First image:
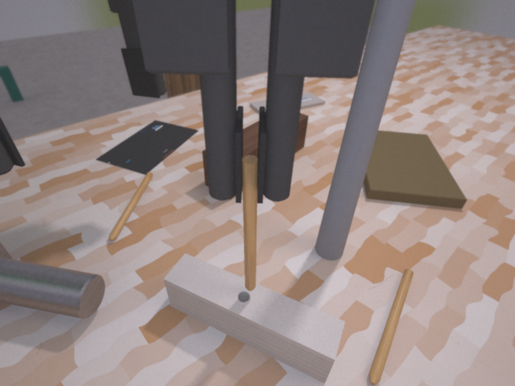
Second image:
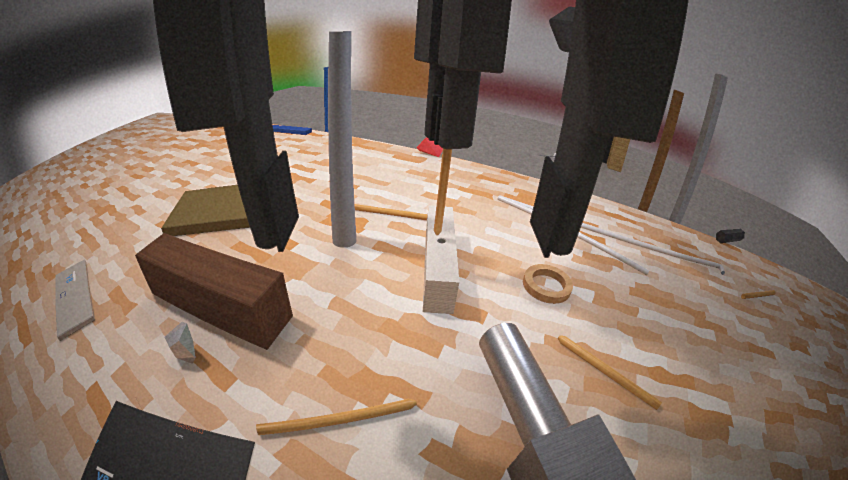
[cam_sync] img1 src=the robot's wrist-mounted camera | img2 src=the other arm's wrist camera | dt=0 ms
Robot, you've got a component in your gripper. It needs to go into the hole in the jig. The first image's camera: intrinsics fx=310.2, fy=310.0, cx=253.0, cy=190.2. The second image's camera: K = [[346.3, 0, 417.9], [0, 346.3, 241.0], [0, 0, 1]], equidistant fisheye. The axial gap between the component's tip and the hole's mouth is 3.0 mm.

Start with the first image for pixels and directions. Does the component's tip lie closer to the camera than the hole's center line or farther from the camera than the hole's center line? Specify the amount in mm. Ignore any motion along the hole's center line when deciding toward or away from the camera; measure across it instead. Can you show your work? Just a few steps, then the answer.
The first image: bottom at (250, 289), hole at (243, 296)
The second image: bottom at (437, 234), hole at (441, 240)
Let g be the gap along the axis, d the offset away from the first image's camera, and s the offset to the right in the first image
s ≈ 3.1 mm
In the first image it looks 3.1 mm out along the axis: 0.53 g + 0.85 d - 0.02 s = 3.1
In the second image it looks 3.4 mm out along the axis: 0.84 g - 0.28 d + 0.47 s = 3.4
Solving: g = 2.9 mm, d = 1.9 mm
Answer: 1.9 mm farther
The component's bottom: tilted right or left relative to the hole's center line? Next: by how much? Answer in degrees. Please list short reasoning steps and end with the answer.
Bottom at (250, 289)
50 mm back along its center line: (250, 211)
If it were straight, that would be at (252, 210)
The difference has a component of 2.8 px left
At about 2.71 px/mm, that's 2.8 / 2.71 = 1.0 mm
Its rear end leans asin(1.0 / 50) = 1° that way, so its bottom points right
Answer: 1° right
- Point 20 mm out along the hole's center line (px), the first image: (243, 270)
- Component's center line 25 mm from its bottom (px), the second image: (441, 199)
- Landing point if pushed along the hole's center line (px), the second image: (436, 238)
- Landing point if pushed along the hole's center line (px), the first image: (250, 292)
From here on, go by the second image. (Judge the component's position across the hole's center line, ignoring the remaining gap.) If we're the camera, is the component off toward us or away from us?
away from us
